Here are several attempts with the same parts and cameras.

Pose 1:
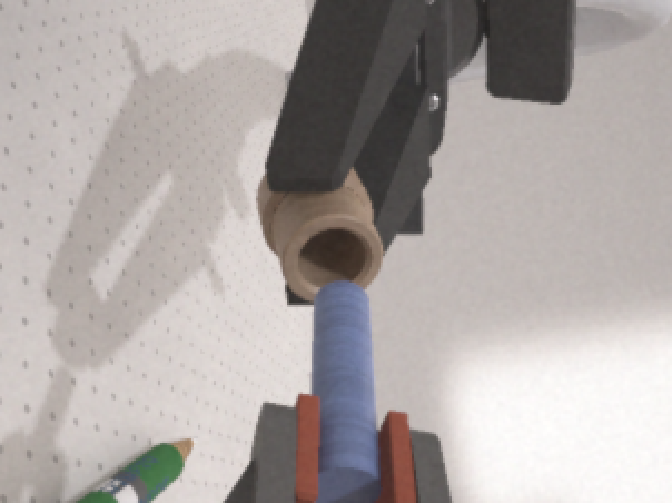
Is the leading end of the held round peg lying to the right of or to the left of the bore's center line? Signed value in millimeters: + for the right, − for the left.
-1.0

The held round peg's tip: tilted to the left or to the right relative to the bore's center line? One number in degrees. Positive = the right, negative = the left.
11

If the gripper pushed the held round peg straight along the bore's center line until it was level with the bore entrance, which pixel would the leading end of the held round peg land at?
(331, 276)

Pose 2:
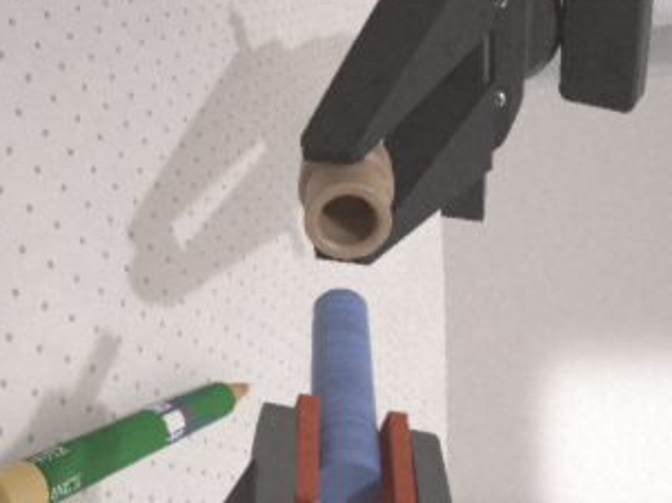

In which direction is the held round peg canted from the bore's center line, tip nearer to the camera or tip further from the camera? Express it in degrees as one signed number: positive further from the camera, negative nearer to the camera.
2

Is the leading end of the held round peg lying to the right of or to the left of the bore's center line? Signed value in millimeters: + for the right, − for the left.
-1.5

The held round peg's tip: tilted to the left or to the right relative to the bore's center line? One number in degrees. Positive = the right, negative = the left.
0

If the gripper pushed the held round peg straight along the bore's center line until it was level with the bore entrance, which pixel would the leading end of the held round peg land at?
(338, 217)

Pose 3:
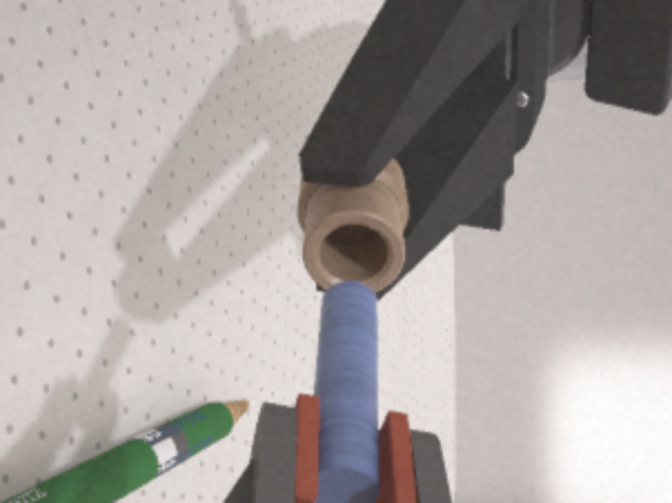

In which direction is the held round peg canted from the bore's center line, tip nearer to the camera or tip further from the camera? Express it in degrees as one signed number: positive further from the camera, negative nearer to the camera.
0

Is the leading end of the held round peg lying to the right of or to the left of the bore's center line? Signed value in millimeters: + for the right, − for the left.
-0.7

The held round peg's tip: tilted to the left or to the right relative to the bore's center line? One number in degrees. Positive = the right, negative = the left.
2

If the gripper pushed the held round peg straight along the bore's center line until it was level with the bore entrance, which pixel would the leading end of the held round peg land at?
(349, 267)

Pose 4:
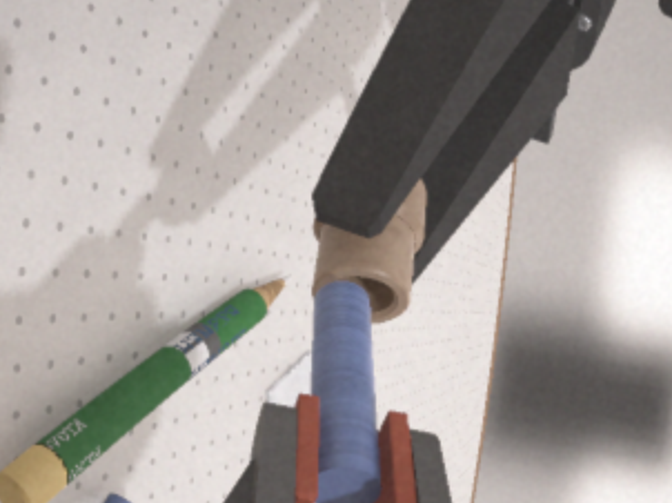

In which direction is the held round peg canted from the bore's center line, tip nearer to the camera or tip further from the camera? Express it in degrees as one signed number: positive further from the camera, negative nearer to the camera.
20

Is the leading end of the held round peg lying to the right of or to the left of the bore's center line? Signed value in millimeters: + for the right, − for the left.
-2.7

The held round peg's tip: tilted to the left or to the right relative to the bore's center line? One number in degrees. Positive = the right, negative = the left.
-5

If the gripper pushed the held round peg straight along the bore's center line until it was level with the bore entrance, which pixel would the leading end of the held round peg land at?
(346, 269)

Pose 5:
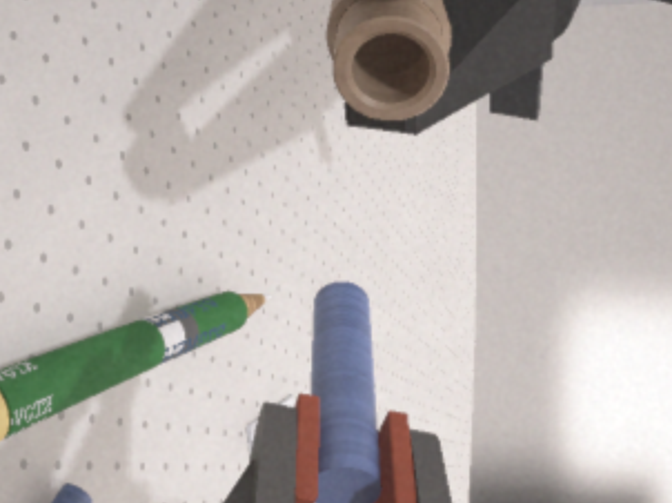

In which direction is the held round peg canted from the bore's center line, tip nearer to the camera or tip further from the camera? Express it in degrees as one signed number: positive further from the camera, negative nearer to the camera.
5

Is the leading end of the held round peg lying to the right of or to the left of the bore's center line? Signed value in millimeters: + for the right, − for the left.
-6.4

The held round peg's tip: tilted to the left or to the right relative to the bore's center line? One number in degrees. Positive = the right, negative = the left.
-2

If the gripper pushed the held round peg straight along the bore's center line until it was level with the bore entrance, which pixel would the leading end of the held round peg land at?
(344, 243)
